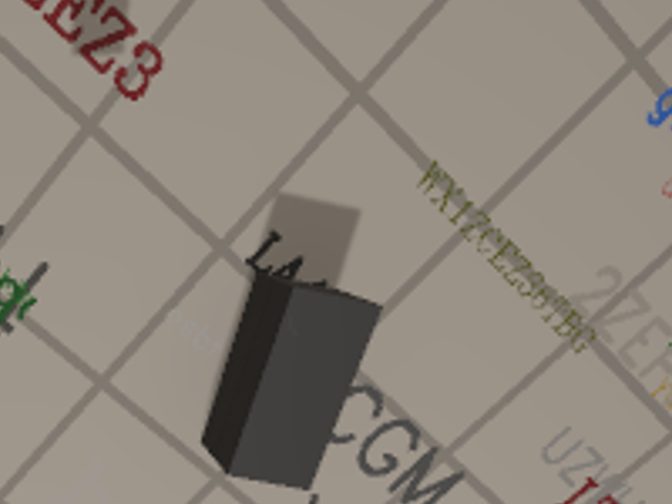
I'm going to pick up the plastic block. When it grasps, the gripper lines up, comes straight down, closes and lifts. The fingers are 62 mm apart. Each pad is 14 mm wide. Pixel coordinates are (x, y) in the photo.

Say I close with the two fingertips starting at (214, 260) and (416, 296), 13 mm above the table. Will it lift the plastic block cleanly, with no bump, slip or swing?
Yes.
